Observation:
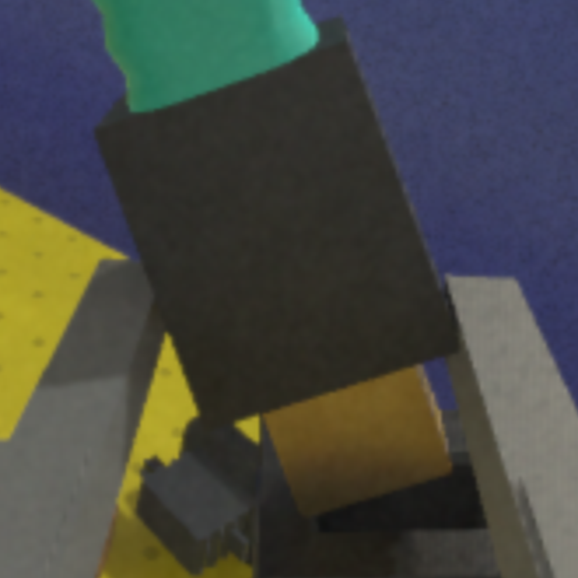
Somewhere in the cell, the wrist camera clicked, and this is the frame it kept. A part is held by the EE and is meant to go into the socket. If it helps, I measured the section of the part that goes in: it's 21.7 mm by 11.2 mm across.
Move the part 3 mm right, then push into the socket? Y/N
No. Tilt the part's rear end 17° right, pivoting on its leading end. Then make that move, and guide it straight in.

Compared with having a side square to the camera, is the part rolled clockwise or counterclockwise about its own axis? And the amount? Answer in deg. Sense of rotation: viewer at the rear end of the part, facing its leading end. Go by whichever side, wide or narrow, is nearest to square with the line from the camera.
Clockwise, 10°

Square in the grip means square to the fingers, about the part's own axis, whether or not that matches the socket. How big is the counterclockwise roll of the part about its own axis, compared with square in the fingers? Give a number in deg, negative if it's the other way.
0

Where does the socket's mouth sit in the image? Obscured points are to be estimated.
[399, 490]

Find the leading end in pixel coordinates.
[375, 469]

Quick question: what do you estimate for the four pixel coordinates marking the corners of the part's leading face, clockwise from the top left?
[306, 464], [439, 423], [450, 473], [305, 517]

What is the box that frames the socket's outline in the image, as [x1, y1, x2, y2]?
[315, 456, 494, 526]

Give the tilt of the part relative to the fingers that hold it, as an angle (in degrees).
92°

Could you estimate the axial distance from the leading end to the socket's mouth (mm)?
3 mm

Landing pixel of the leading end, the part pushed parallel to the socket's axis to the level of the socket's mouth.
[376, 491]

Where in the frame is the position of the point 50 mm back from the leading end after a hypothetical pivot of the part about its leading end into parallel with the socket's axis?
[355, 120]
